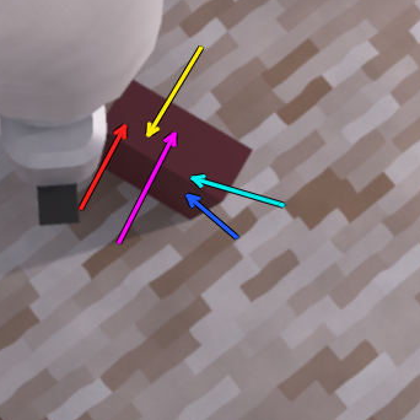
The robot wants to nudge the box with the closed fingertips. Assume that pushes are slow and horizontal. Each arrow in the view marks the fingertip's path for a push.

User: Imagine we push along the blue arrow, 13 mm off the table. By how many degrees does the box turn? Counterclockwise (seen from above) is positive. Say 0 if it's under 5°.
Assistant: 0
